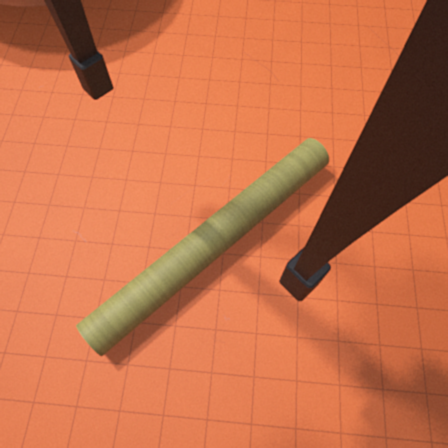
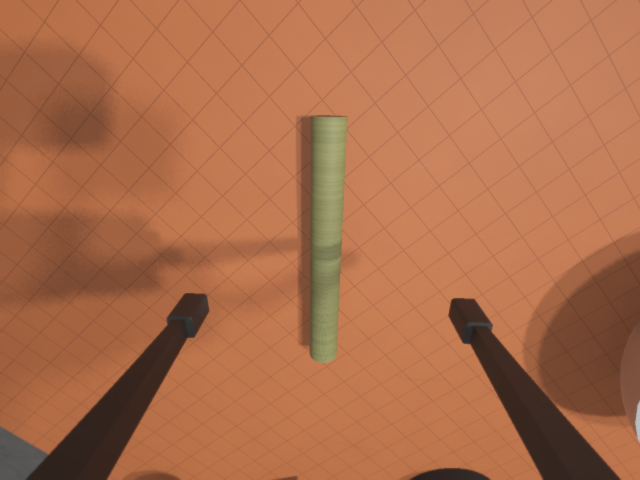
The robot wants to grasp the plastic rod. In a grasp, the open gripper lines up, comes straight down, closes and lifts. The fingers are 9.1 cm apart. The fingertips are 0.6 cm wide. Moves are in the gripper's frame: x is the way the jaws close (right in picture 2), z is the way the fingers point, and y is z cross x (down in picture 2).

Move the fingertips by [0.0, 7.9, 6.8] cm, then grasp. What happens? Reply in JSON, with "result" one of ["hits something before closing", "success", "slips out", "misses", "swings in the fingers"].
{"result": "success"}

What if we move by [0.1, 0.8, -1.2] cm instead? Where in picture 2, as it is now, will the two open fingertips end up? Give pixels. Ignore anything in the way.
[204, 340] and [460, 346]

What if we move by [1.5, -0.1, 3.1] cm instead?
[261, 263] and [459, 266]
